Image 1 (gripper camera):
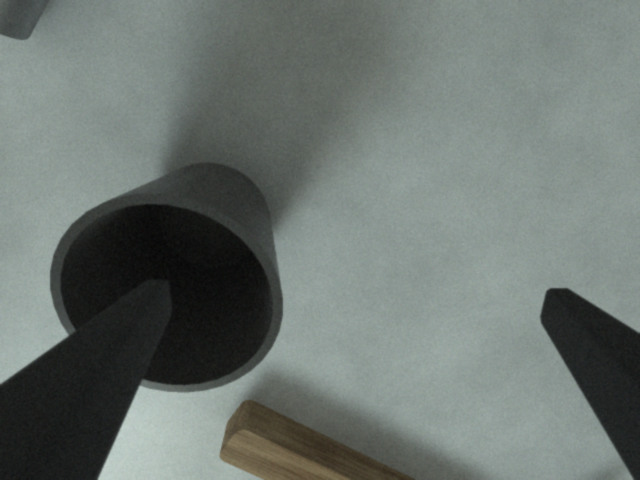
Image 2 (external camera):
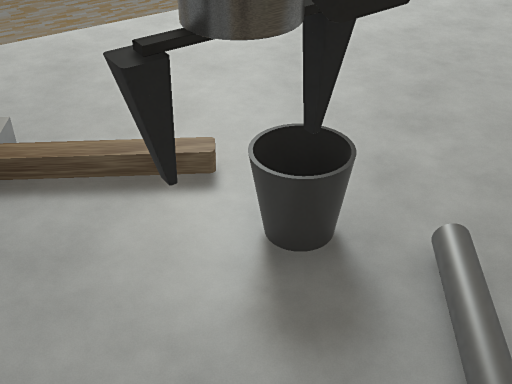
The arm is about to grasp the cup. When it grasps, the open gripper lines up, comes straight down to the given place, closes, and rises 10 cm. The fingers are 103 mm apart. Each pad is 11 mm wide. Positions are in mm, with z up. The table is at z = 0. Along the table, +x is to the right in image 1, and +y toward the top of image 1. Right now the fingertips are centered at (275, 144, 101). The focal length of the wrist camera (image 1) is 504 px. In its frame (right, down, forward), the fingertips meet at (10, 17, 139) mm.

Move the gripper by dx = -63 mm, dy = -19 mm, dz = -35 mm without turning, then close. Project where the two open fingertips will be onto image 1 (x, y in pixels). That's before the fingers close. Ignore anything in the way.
(28, 288) and (316, 294)

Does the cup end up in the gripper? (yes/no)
yes

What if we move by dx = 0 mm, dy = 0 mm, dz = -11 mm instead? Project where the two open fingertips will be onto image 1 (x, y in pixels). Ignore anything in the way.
(181, 276) and (529, 284)

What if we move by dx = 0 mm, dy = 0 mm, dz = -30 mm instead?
(195, 248) and (507, 255)
